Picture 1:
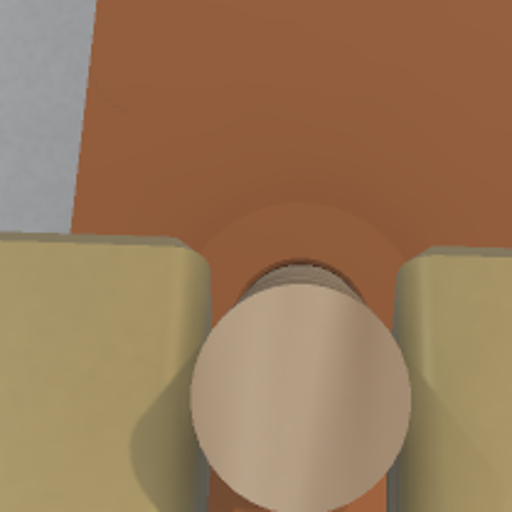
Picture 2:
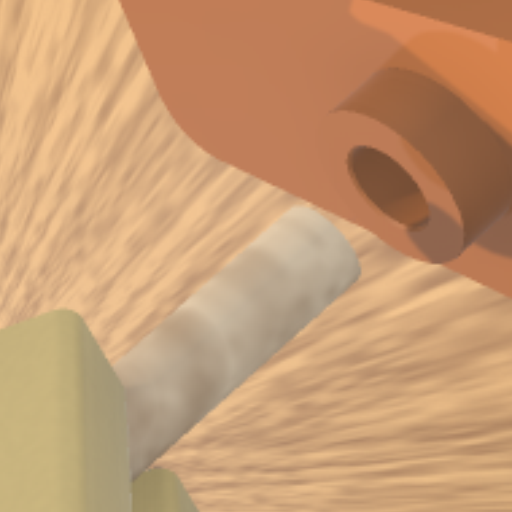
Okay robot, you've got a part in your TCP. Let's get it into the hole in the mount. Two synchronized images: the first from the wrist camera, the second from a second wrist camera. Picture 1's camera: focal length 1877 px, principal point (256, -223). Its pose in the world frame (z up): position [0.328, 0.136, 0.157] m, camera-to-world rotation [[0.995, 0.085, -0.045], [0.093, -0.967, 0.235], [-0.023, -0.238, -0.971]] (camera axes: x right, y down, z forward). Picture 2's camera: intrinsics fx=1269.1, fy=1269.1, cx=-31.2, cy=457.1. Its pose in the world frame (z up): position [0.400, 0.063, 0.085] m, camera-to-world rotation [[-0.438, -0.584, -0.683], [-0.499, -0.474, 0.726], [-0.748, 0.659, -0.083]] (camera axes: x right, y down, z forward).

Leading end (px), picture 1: (300, 335)
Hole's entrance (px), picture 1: (300, 331)
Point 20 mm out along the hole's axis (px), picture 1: (300, 350)
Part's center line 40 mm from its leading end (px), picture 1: (300, 391)
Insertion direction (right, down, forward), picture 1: [0.02, 0.24, 0.97]
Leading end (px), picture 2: (323, 244)
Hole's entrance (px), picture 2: (387, 189)
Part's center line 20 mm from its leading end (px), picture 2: (140, 407)
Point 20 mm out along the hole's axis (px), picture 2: (205, 350)
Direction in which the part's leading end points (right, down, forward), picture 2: [0.75, -0.66, 0.08]
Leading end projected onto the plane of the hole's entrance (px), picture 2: (386, 188)
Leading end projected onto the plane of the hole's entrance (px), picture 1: (300, 329)
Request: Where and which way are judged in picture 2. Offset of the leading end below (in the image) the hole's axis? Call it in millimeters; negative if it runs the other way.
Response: -0.1
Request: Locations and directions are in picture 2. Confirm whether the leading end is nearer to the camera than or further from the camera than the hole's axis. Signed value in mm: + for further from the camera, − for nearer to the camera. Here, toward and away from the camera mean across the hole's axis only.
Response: 0.1
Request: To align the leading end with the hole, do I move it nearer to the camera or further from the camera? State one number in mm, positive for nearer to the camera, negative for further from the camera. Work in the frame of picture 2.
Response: 0.1
